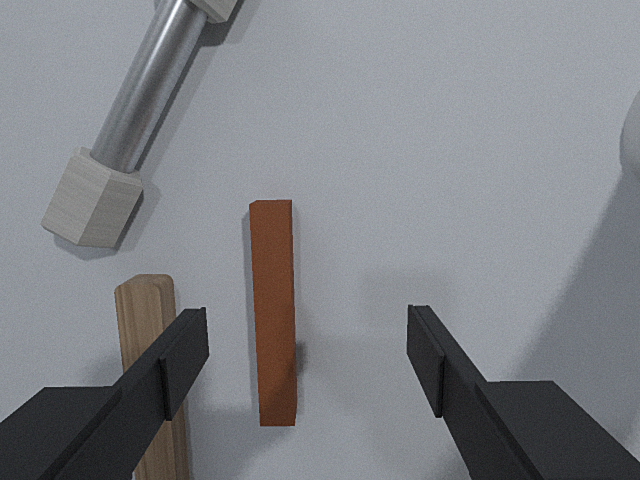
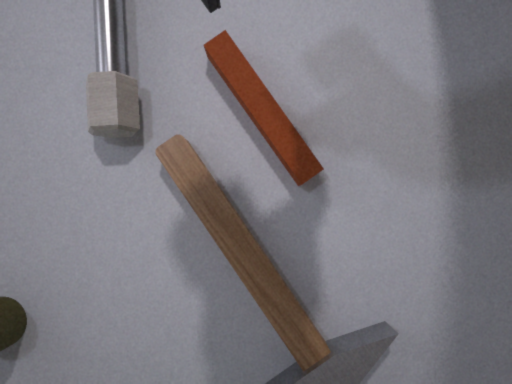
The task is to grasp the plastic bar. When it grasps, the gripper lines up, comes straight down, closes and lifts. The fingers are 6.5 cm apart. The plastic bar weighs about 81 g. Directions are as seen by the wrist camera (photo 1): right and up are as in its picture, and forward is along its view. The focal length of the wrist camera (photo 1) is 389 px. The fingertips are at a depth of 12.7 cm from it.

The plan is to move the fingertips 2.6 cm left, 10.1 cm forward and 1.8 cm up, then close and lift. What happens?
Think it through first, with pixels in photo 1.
Open fingertips: (213, 260) and (324, 259)
Their height above the table: 3.2 cm
Way in: clear.
Between the pads: nothing. They close 0.6 cm short of it.
Answer: The fingers miss it, and close on air.

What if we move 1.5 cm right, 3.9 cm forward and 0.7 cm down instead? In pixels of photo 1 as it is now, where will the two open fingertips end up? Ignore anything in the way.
(269, 326) and (421, 324)

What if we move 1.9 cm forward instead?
(222, 319) and (395, 317)

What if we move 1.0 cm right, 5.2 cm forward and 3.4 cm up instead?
(262, 230) and (403, 228)

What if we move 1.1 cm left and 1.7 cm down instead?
(172, 385) and (371, 382)
